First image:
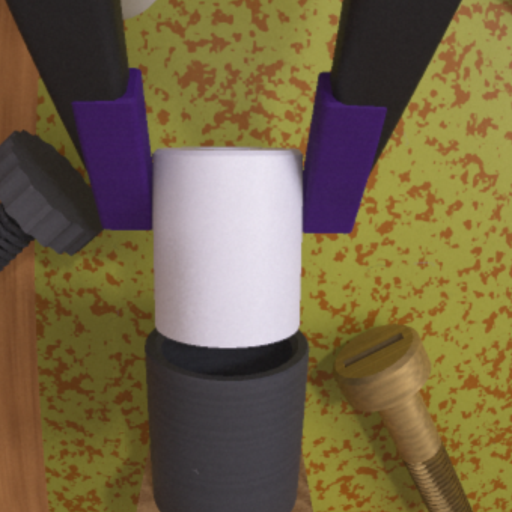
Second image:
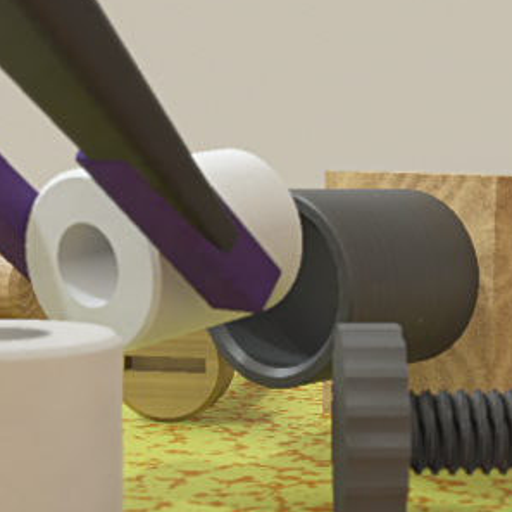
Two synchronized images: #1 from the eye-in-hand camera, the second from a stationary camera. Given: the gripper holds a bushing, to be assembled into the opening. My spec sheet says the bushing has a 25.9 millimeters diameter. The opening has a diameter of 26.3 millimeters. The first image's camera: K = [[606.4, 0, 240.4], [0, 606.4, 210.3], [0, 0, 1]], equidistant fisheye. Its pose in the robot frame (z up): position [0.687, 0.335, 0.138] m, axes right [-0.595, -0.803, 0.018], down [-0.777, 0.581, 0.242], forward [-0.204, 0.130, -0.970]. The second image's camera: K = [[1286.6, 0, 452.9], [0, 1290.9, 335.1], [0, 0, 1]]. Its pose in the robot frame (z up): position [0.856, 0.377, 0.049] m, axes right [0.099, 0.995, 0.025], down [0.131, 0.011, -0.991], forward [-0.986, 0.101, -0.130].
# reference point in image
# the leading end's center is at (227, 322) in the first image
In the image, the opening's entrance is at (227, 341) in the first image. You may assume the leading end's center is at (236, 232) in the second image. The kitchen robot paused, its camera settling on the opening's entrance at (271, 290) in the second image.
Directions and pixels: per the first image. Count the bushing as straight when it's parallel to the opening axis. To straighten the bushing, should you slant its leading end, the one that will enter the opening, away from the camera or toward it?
away
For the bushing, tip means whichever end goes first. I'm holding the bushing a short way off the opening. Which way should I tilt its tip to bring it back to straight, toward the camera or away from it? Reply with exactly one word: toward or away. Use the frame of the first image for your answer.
away
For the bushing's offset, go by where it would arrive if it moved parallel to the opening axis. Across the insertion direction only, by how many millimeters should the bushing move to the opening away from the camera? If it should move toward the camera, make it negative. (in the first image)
+10 mm
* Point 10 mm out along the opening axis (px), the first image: (227, 295)
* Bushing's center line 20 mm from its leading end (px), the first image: (227, 212)
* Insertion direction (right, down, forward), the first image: [-0.02, 0.97, 0.24]
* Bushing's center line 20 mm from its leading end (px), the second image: (145, 252)
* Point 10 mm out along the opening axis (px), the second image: (230, 294)
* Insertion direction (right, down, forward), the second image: [0.53, -0.10, 0.84]
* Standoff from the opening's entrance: 9 mm
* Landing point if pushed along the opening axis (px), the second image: (271, 230)
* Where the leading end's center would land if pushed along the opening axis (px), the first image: (226, 364)
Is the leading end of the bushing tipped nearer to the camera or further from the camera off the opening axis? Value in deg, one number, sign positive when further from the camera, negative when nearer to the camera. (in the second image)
0
